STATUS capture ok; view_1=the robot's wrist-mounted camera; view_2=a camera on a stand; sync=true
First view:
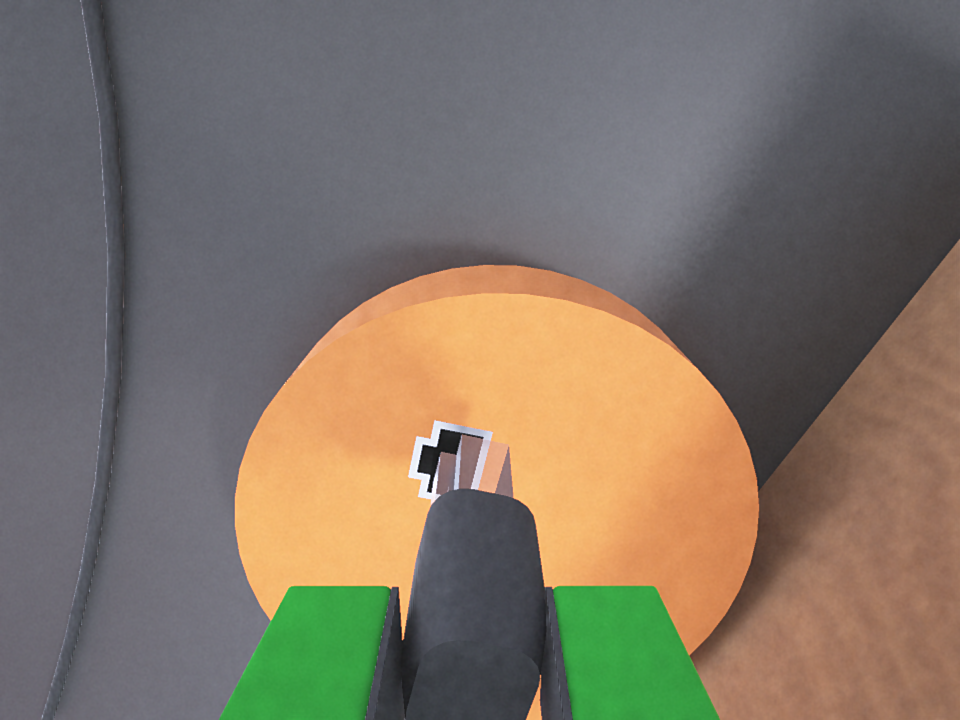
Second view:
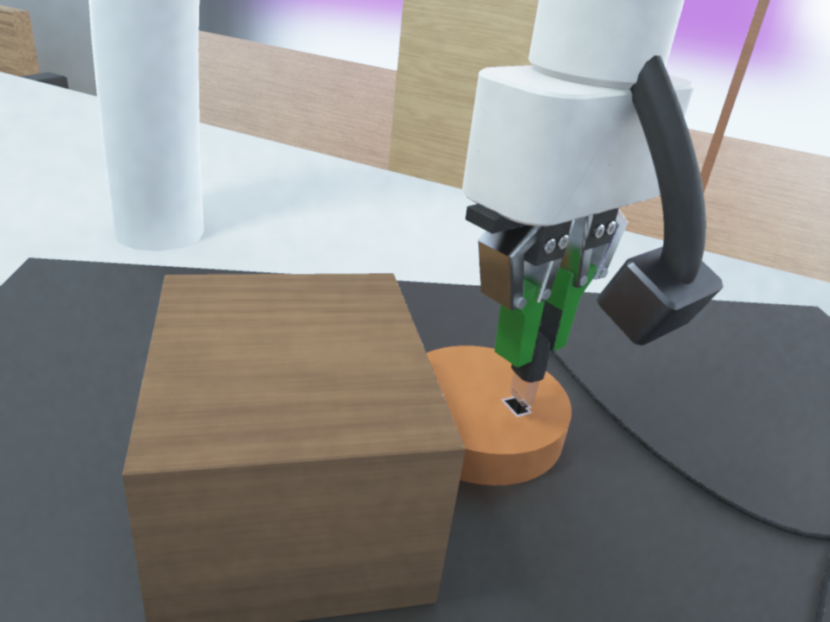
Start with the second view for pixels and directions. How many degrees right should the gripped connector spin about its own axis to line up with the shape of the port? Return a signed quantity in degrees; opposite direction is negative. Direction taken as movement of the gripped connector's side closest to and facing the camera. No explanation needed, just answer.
+1
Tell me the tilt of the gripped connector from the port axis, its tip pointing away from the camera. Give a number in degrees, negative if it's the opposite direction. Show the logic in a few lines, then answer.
If it were straight, the gripped connector would be seen about 54° from end-on
It's seen about 54° from end-on
Its rear end leans 54 - 54 = 0°
=> 0
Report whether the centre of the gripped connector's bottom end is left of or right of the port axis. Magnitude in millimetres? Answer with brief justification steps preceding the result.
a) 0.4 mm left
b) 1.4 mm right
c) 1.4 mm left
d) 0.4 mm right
Tip at (521,398), port at (516,406)
Gap along the axis ≈ 9.2 mm
Pushed straight in, it lands at (517,413)
Its miss has a component of 3.0 px right
Scale that way ≈ 2.08 px/mm
Offset = 3.0 / 2.08 = 1.4 mm
=> b
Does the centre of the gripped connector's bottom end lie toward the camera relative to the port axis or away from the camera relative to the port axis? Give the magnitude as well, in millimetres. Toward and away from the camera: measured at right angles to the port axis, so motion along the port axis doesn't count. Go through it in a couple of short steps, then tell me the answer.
The second view: tip at (521,398), port at (516,406)
The first view: tip at (475,474), port at (454,464)
Let g be the gap along the axis, d the offset away from the second view's camera, and s the offset to the right in the second view
s ≈ 1.4 mm
In the second view it looks 4.3 mm out along the axis: 0.8 g + 0.6 d = 4.3
In the first view it looks 3.1 mm across the axis (right is positive): -0.76 d - 0.64 s = 3.1
Solving: g = 9.3 mm, d = -5.3 mm
=> 5.3 mm toward
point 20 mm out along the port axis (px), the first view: (447,549)
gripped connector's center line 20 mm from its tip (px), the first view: (473,576)
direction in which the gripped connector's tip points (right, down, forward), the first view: [0.00, -0.36, 0.93]
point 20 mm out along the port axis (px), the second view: (524,373)
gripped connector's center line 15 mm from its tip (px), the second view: (527,372)
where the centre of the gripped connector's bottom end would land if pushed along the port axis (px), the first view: (476,441)
